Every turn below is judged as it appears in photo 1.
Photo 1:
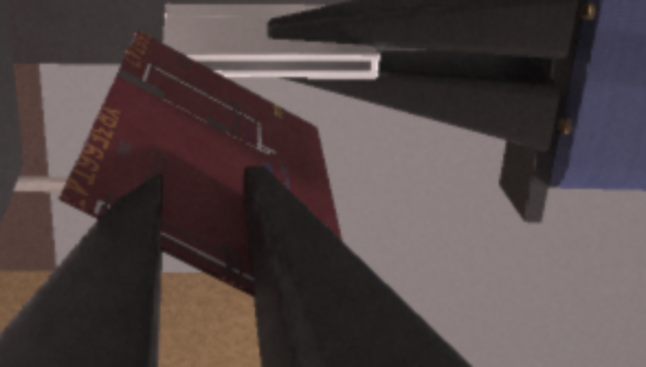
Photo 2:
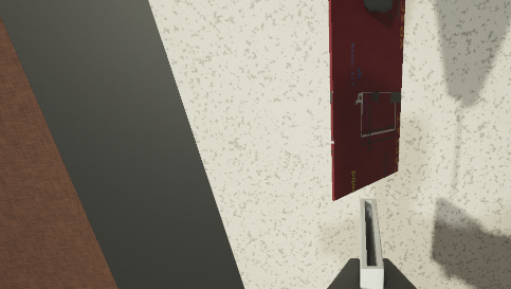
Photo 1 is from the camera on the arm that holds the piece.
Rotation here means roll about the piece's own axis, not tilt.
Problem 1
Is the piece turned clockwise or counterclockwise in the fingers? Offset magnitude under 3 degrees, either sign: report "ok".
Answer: clockwise
